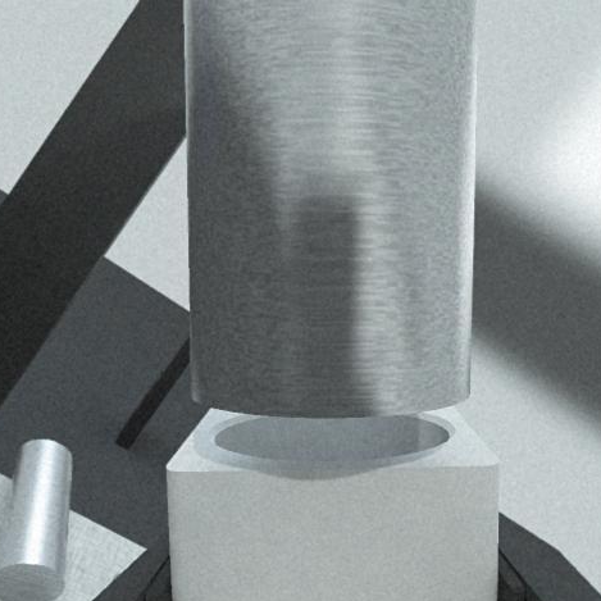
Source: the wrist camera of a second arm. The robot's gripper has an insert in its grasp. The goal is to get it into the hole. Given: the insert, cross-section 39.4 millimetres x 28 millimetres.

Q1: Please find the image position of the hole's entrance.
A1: [331, 428]
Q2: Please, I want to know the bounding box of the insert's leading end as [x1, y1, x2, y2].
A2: [191, 372, 470, 418]
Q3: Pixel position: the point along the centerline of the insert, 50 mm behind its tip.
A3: [332, 29]
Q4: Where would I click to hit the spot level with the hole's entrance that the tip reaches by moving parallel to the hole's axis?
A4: [332, 457]
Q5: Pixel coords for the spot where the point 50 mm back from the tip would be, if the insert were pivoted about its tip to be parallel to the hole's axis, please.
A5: [326, 27]
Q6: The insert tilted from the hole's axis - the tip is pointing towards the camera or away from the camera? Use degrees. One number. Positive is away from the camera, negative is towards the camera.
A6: -0.7
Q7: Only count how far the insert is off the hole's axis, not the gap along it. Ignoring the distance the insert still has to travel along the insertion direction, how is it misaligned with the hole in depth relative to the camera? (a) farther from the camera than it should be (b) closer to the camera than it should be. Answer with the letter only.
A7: b
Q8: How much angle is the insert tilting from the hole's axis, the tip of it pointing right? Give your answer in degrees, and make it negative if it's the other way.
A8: -1.0
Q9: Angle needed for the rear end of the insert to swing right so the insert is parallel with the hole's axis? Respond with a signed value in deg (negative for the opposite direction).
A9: -1.0
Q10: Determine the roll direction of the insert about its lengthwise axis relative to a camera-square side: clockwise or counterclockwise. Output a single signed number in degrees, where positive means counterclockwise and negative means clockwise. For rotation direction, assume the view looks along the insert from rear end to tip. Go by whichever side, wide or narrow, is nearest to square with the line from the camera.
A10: +3.6
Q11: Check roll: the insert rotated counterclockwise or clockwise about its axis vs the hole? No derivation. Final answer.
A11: Counterclockwise
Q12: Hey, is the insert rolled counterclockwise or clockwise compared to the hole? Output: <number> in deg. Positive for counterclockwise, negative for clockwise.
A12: +3.0
